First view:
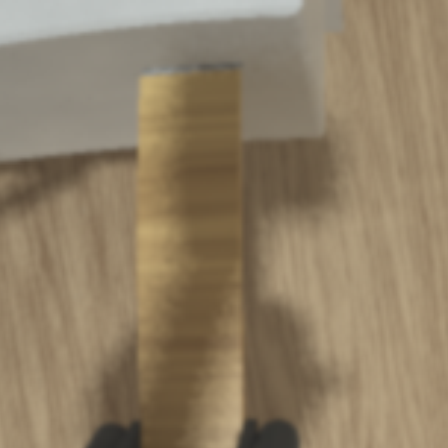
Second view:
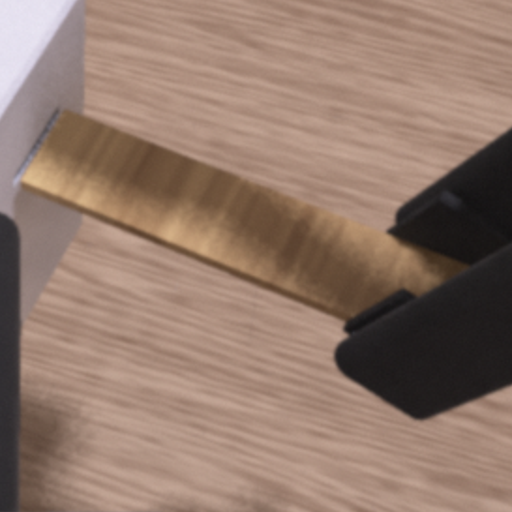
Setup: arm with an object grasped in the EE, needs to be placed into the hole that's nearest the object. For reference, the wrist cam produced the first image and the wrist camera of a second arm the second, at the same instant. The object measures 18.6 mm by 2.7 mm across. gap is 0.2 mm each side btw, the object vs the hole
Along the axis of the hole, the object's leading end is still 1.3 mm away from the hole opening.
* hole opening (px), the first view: x=191, y=68
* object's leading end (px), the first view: x=190, y=74
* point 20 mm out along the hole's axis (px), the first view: x=190, y=170
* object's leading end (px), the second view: x=42, y=147
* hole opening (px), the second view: x=37, y=145
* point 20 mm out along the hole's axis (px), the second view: x=132, y=183
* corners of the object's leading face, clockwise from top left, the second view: x=64, y=108, x=64, y=116, x=20, y=188, x=19, y=180
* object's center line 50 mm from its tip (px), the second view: x=289, y=246
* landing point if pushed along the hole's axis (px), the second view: x=36, y=145
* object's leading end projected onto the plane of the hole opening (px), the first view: x=191, y=68
